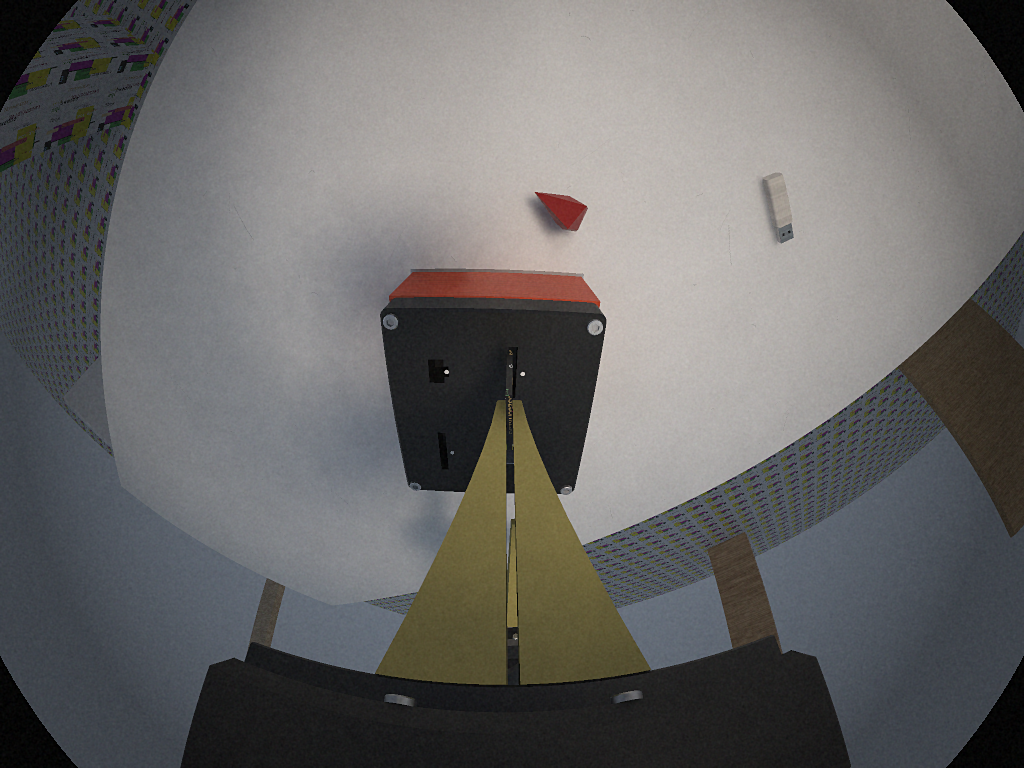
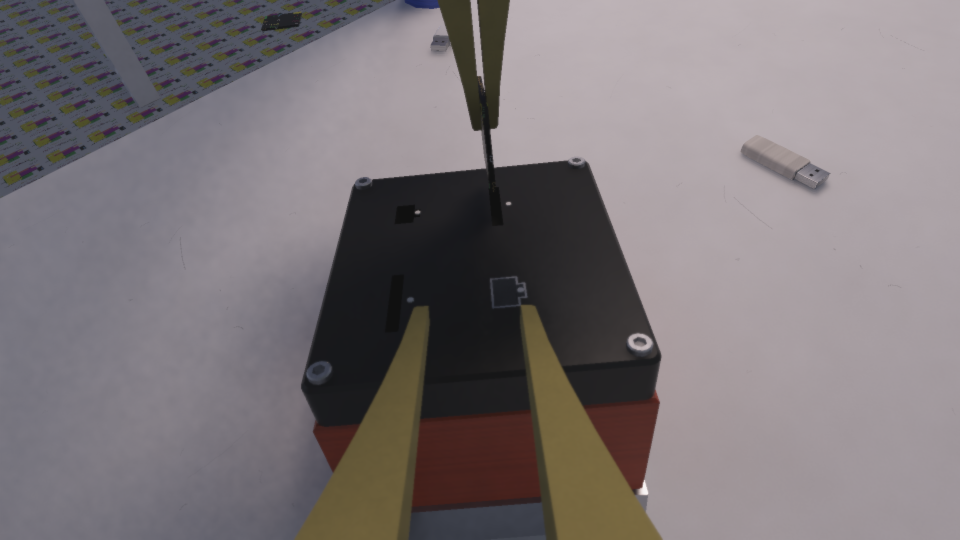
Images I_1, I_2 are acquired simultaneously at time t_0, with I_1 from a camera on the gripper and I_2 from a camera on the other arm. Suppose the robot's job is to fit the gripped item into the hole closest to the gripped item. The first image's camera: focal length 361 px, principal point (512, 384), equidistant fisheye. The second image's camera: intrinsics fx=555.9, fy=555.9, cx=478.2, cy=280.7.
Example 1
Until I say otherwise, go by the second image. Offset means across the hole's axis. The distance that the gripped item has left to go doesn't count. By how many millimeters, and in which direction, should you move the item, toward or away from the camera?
4.9 mm toward the camera

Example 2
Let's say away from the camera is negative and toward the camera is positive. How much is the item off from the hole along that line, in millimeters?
-4.9 mm

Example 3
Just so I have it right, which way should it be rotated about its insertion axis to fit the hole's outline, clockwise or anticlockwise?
Clockwise

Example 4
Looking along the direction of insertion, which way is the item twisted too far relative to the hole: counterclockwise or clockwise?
counterclockwise

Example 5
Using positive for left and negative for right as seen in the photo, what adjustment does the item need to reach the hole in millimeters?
-1.1 mm

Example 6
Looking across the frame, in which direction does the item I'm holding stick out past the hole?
To the left.

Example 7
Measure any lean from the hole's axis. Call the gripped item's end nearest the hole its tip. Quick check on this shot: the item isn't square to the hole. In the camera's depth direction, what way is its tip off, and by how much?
Away from the camera, 2°
